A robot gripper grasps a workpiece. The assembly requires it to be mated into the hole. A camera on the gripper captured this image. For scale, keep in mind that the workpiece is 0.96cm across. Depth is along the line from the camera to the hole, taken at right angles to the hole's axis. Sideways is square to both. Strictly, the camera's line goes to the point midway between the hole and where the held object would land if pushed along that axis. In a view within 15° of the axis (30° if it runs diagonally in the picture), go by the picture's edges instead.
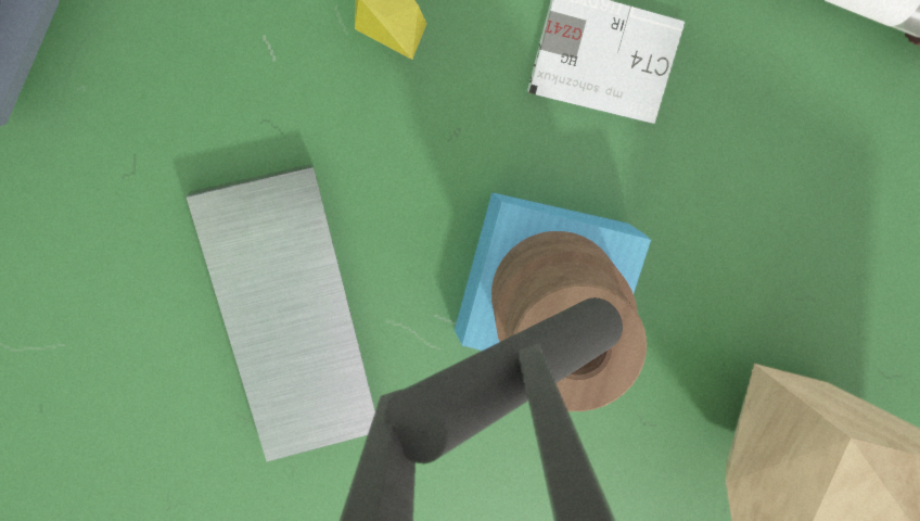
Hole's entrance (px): (579, 349)
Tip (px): (597, 324)
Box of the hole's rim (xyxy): [550, 322, 607, 376]
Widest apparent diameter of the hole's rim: 58 px
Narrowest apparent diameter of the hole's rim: 53 px
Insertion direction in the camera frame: [-0.02, -0.25, 0.97]
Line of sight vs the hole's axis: 22°
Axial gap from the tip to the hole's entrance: 8.9 mm
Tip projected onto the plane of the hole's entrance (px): (589, 309)
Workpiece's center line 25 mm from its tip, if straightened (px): (625, 377)
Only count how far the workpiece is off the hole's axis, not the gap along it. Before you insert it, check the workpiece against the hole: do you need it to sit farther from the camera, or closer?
Farther
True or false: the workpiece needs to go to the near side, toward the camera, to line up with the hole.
False
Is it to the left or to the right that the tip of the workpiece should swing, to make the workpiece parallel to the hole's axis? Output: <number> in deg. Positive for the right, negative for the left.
-29
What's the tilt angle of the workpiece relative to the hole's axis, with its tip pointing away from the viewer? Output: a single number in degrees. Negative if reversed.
19
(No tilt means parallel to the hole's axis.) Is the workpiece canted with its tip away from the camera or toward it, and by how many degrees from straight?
Tip away from the camera, 19°
